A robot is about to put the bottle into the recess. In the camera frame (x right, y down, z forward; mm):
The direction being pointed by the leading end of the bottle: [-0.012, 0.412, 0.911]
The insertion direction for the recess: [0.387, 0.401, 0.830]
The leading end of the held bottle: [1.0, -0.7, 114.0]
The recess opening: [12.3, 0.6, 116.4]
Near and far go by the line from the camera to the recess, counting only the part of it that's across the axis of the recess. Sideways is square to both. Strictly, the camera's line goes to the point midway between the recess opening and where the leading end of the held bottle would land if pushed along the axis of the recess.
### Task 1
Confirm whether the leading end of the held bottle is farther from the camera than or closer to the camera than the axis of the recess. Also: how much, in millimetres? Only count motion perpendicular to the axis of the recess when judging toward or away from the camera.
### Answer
5.3 mm farther
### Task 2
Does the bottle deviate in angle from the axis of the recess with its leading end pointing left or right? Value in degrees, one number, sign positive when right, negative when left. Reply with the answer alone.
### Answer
-18
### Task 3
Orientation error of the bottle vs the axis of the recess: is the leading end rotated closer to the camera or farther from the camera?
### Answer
farther
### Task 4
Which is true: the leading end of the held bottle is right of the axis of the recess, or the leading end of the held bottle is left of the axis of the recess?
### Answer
left
